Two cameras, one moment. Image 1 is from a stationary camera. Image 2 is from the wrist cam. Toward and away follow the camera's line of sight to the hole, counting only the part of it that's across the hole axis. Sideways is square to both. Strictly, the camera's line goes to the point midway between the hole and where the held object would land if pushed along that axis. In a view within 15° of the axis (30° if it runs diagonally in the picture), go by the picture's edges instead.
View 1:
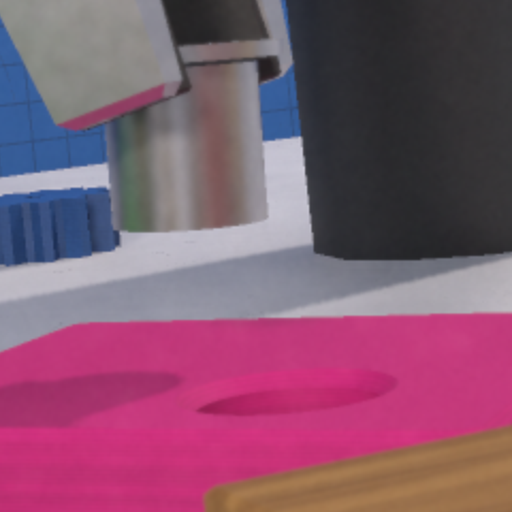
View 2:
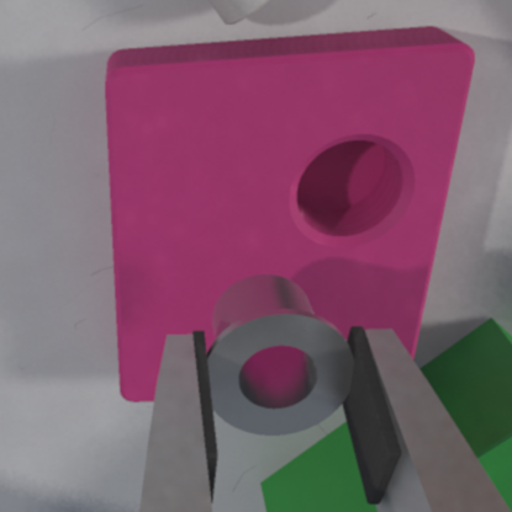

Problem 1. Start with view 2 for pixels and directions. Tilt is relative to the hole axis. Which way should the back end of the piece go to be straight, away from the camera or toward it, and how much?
Away from the camera, 2 degrees.
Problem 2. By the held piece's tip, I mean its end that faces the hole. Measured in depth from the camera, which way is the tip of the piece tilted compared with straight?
Away from the camera
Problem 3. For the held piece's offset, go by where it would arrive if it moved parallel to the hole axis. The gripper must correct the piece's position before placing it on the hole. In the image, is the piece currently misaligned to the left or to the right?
To the left
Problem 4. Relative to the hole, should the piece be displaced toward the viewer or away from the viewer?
Toward the viewer
